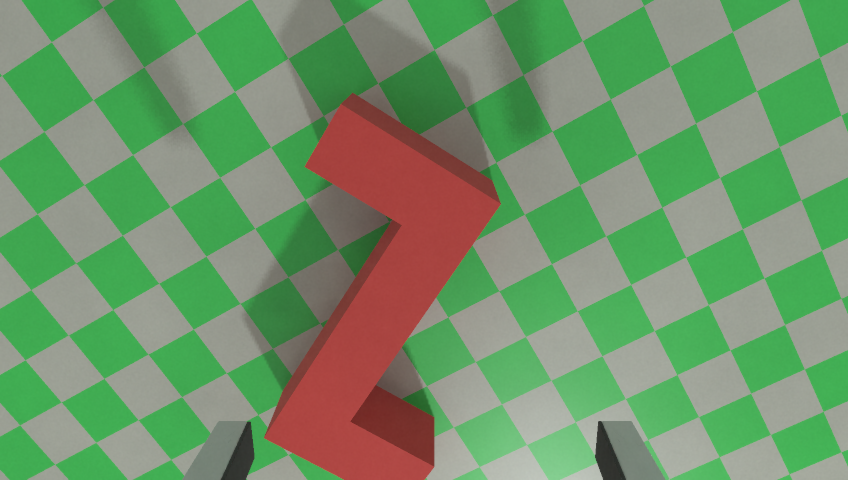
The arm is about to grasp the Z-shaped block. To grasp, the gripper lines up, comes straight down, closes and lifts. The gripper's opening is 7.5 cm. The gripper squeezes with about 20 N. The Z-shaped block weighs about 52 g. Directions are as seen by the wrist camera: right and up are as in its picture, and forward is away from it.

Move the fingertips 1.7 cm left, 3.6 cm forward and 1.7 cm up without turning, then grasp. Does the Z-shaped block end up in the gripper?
Yes

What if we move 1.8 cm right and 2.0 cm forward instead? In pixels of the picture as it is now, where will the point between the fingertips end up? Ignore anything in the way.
(498, 414)

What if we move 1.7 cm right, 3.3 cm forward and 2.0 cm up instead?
(487, 326)

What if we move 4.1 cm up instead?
(424, 253)

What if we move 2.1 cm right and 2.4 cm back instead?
(538, 479)
